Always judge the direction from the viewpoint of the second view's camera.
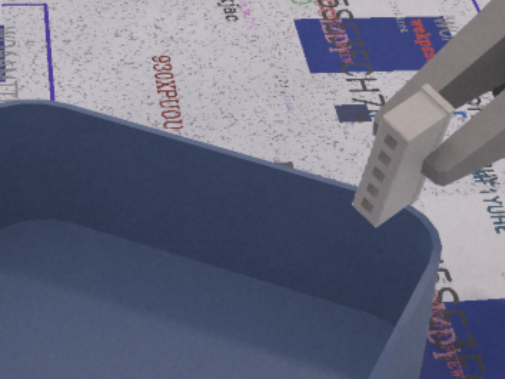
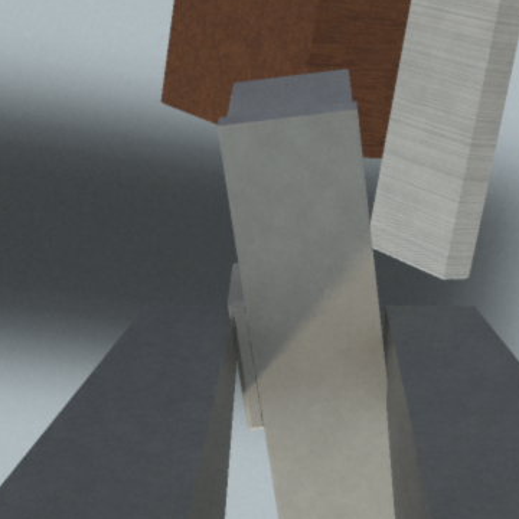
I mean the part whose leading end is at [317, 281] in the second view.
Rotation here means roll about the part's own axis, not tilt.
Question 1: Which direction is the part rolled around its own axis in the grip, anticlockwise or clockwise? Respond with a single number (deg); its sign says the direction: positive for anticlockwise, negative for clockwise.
7
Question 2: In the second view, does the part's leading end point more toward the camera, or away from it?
Away
